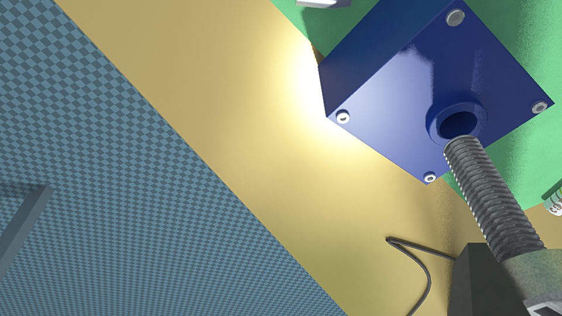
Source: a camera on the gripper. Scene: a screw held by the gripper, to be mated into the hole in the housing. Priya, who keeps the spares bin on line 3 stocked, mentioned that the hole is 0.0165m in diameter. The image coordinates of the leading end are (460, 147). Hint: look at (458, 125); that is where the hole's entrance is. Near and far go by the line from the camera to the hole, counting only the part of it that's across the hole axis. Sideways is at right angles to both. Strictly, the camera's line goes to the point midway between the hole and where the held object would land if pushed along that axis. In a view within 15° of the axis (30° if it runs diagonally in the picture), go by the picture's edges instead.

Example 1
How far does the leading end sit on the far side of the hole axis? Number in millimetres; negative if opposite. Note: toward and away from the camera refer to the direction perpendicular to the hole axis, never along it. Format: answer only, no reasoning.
5

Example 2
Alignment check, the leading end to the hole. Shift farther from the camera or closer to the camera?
closer

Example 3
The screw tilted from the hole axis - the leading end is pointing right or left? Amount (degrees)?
0°

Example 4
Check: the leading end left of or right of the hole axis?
left

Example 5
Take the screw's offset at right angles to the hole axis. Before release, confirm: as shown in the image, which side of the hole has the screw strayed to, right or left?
Left
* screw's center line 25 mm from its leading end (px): (483, 188)
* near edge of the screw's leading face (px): (454, 137)
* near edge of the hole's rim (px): (451, 114)
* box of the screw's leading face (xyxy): [443, 134, 477, 158]
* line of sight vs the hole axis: 46°
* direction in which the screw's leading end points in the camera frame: [-0.01, -0.69, 0.72]
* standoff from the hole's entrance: 8 mm
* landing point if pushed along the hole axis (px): (453, 135)
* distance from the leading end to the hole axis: 6 mm
